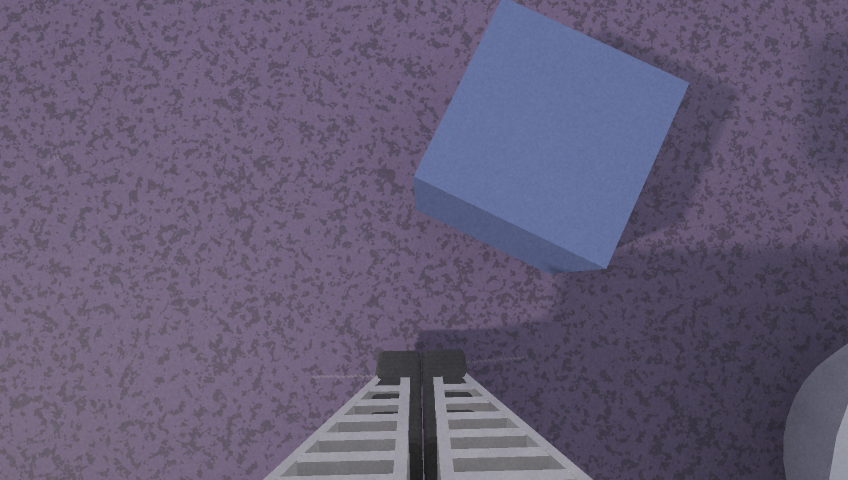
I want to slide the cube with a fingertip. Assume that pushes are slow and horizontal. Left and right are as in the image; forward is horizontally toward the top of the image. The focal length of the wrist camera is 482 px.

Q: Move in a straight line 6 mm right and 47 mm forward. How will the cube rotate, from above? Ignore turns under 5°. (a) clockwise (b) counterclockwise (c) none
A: a
